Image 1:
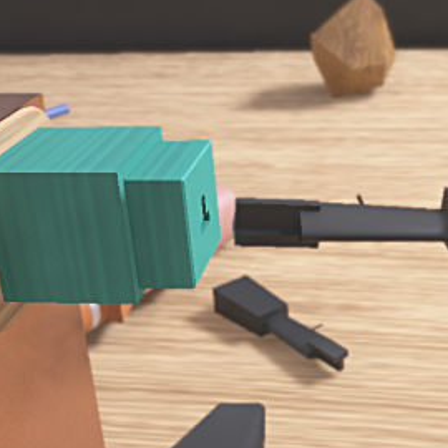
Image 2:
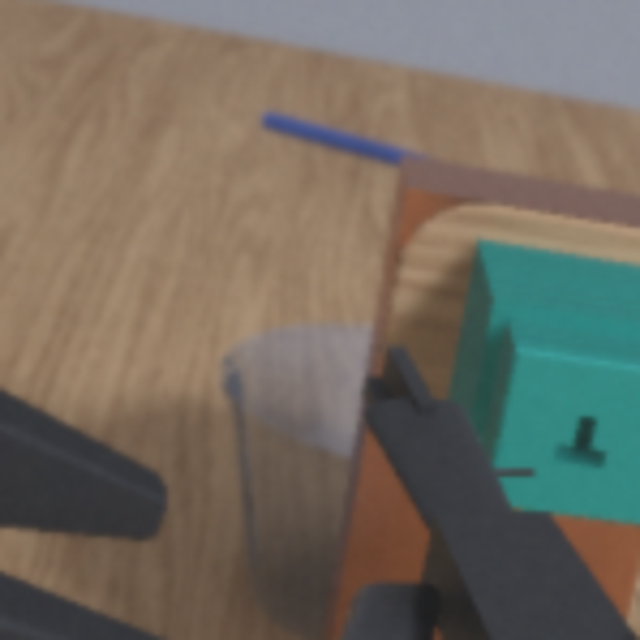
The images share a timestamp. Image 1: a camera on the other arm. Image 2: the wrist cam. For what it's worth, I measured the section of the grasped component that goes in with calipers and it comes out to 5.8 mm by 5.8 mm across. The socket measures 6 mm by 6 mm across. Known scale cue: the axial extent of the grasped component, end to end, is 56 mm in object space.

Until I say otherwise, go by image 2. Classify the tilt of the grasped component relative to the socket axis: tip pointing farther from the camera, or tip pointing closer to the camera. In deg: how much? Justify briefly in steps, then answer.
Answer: If it were straight, the grasped component would be seen about 21° from end-on
It's seen about 35° from end-on
Its tail end leans 35 - 21 = 14° farther from the camera, so its tip points closer to the camera
Answer: closer, 14 degrees

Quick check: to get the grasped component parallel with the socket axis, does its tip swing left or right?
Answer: right

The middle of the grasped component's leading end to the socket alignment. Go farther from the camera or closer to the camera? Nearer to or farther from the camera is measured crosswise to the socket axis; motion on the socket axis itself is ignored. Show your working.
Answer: Image 2: tip at (391, 368), socket at (583, 441)
Image 1: tip at (234, 218), socket at (204, 211)
Let g be the gap along the axis, d the offset away from image 2's camera, and s the offset to the right in image 2
s ≈ -18.8 mm
In image 2 it looks -13.5 mm out along the axis: 0.42 g + 0.9 d + 0.09 s = -13.5
In image 1 it looks 4.2 mm out along the axis: 0.97 g + 0.19 d + 0.18 s = 4.2
Solving: g = 11.4 mm, d = -18.5 mm
Answer: farther
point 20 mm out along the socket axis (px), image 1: (318, 212)
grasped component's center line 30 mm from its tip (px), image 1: (439, 224)
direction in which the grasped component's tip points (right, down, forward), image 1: [-0.99, -0.03, -0.17]
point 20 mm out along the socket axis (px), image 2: (608, 516)
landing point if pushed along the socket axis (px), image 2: (386, 331)
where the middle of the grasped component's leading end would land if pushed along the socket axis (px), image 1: (156, 218)

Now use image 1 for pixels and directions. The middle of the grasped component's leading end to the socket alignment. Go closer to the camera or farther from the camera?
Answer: farther
